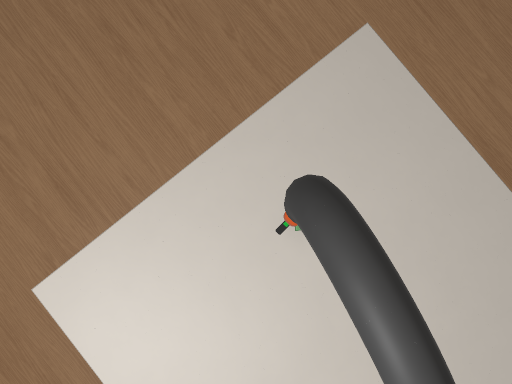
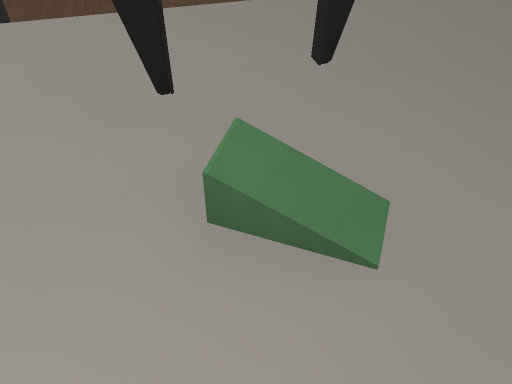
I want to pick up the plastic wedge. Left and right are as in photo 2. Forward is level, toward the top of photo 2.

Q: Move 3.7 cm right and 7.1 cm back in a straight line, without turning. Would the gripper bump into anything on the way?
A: No
